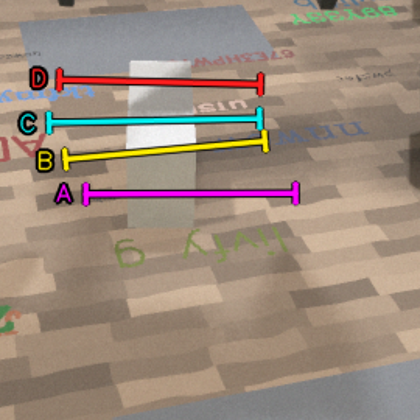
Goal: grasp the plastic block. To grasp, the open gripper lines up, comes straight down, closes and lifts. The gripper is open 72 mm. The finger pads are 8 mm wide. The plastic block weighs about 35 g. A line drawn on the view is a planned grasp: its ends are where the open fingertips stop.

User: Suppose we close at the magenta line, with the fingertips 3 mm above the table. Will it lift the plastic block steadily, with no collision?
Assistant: Yes
